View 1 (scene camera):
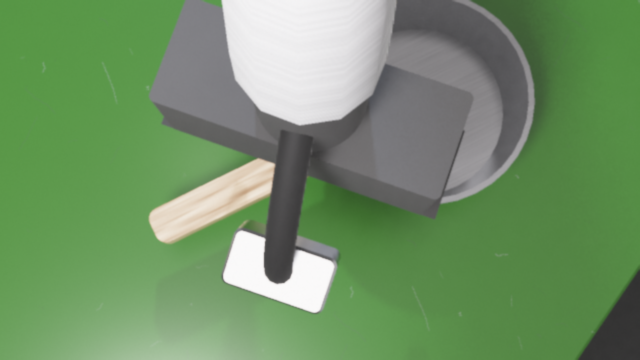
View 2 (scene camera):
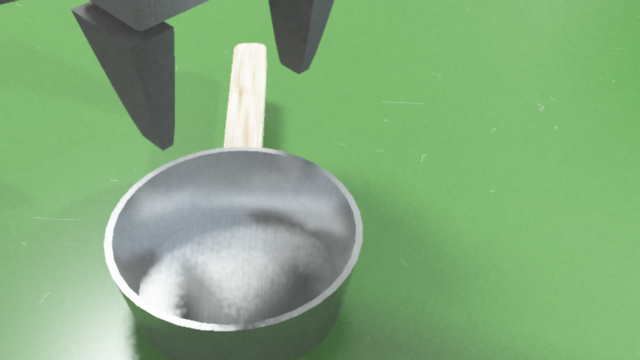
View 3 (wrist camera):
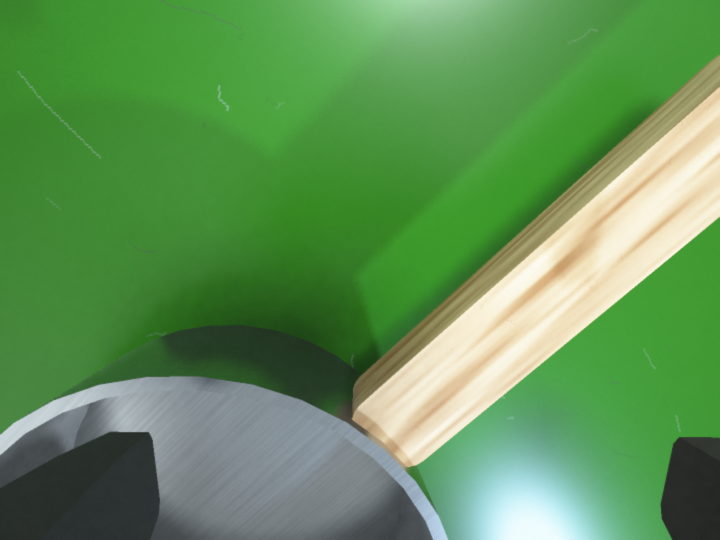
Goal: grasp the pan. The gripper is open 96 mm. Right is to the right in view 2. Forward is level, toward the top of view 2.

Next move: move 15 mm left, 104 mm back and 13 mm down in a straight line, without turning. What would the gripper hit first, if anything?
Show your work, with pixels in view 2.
Path of the gripper's tip: (230, 102) to (185, 249)
Height above the table: 71 mm to 59 mm
Nothing is in the way.
Answer: Nothing
